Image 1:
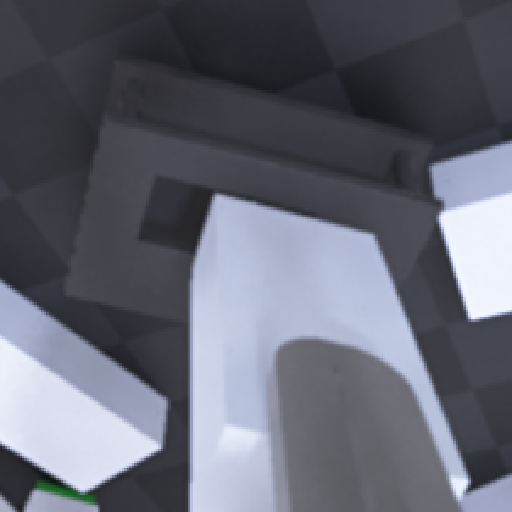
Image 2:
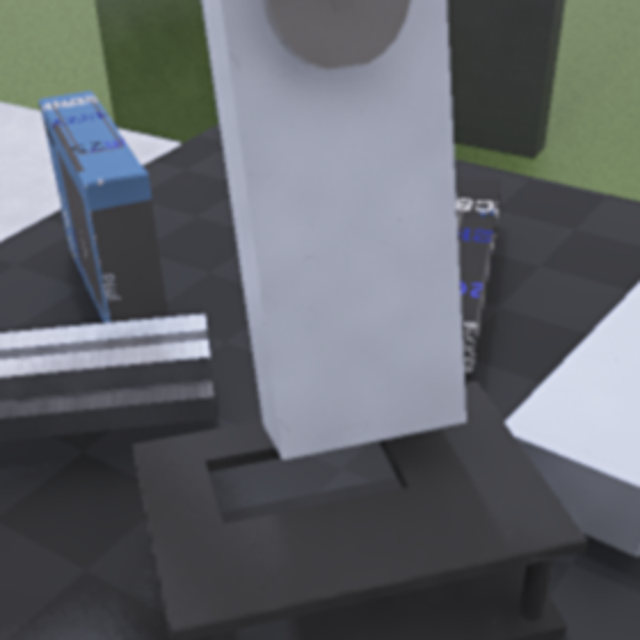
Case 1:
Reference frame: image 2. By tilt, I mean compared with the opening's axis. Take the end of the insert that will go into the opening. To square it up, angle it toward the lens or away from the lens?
Away from the lens
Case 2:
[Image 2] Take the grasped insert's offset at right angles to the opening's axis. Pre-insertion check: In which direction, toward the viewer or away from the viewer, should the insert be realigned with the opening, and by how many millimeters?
Toward the viewer, 6.4 mm
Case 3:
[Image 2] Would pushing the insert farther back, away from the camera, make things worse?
Yes
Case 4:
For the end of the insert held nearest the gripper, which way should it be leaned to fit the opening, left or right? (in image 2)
right
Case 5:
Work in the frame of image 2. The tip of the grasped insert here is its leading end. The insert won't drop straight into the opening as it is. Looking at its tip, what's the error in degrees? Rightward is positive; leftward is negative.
+5°
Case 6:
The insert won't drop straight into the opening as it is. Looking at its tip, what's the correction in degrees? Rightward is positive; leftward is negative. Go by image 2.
-5°
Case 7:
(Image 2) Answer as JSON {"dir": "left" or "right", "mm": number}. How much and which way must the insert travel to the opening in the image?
{"dir": "left", "mm": 11.6}
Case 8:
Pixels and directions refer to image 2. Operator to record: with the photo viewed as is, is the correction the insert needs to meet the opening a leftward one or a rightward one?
Leftward
